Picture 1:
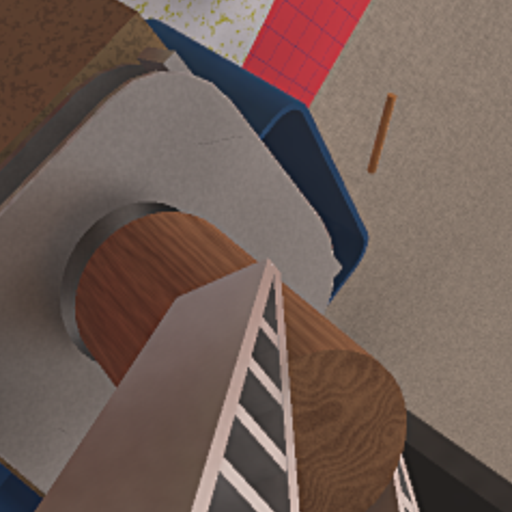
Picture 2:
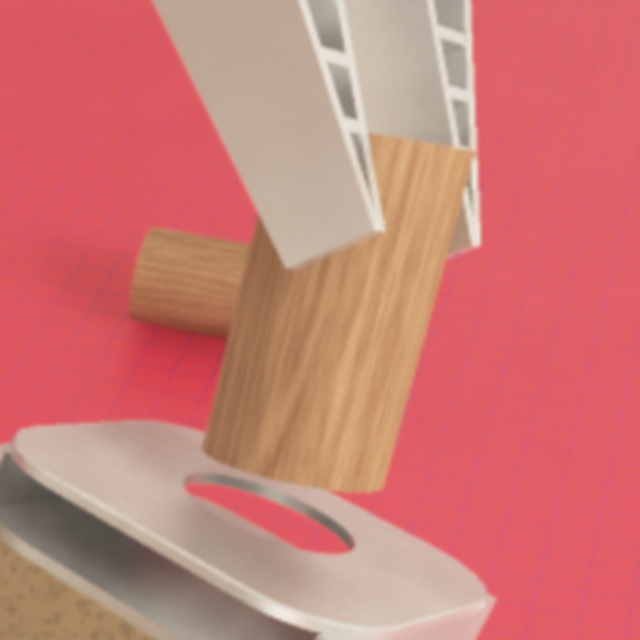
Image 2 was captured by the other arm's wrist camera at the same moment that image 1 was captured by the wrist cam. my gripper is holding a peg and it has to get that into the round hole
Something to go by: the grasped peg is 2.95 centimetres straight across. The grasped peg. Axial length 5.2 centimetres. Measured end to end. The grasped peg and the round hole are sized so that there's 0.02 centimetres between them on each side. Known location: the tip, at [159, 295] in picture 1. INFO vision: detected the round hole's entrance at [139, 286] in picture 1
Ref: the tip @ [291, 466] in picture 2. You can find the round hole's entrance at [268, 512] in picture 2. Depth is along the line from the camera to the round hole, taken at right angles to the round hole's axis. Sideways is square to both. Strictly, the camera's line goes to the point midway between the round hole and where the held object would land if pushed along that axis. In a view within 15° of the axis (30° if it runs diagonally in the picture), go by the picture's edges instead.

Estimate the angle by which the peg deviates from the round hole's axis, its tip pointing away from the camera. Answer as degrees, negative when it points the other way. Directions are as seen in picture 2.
-4
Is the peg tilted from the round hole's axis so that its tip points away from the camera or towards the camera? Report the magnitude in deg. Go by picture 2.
Towards, 4°
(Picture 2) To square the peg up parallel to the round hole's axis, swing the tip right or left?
Left
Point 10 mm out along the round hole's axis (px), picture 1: [168, 301]
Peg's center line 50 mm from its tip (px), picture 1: [301, 444]
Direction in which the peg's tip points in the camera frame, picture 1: [-0.45, -0.32, 0.84]
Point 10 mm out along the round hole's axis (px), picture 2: [292, 457]
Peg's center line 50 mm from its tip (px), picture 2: [372, 152]
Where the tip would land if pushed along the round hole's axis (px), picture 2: [271, 511]
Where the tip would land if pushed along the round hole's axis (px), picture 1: [136, 282]
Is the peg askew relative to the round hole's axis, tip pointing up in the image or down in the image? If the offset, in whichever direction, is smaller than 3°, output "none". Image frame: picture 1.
Up
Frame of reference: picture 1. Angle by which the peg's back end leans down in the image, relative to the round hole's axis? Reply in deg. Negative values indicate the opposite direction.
10
